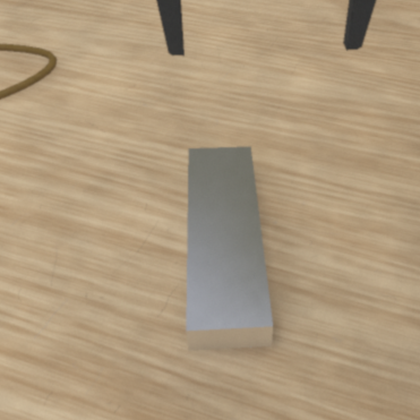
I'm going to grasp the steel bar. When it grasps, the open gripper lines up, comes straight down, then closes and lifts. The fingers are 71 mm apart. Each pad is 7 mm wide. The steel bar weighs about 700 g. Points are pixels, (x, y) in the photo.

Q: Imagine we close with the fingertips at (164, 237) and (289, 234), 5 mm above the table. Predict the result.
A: It's held firmly, and lifts cleanly.
